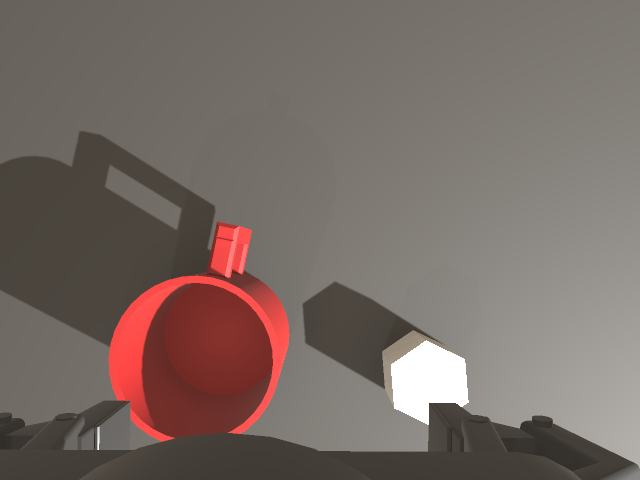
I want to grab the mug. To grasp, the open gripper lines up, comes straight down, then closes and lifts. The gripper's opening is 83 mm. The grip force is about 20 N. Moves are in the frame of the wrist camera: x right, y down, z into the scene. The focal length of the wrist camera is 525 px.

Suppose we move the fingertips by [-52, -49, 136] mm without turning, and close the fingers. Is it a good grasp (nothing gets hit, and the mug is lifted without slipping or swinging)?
Yes.

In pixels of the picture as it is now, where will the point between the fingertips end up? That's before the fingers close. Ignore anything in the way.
[202, 245]

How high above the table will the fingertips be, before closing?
59 mm
